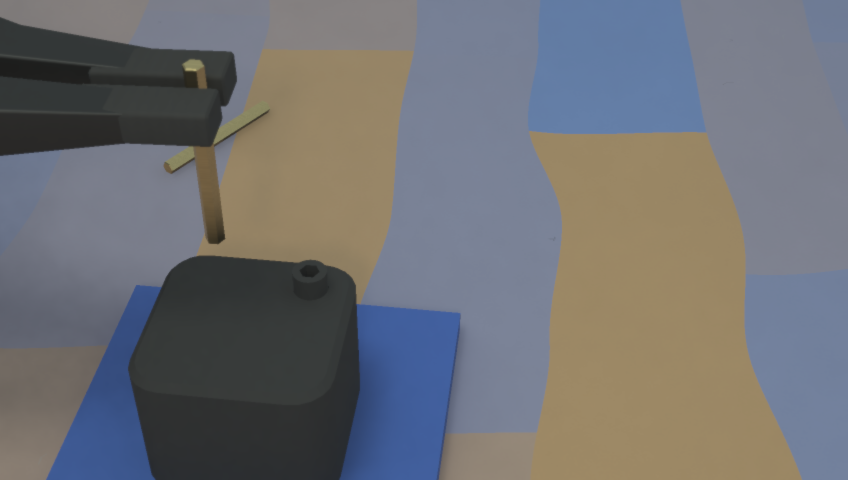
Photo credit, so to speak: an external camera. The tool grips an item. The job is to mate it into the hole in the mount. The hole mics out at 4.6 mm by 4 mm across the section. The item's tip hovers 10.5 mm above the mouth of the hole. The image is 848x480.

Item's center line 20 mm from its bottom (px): [206, 165]
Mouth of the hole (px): [309, 271]
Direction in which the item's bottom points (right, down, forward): [-0.02, 0.76, 0.65]
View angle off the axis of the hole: 48.9 degrees
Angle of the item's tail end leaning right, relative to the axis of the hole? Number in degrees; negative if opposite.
+0.6
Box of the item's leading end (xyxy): [205, 233, 225, 245]
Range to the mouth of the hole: 26.6 cm
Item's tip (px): [215, 239]
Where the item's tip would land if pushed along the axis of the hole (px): [220, 275]
